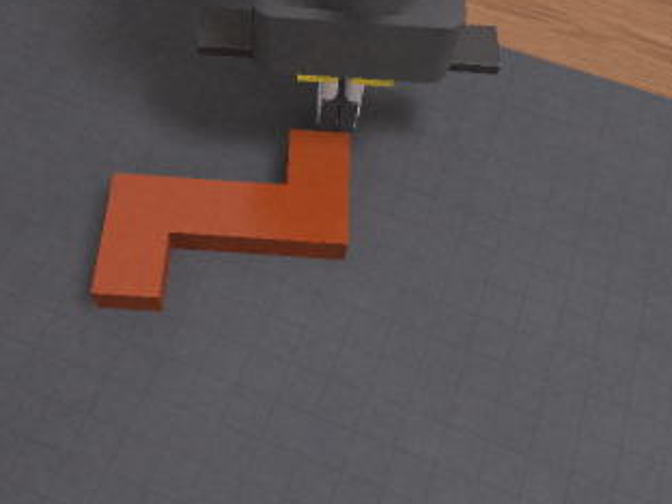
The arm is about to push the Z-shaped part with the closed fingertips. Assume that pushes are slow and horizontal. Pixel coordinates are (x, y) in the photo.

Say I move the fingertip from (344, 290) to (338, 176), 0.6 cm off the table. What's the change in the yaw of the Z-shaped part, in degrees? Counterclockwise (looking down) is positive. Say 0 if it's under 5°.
38
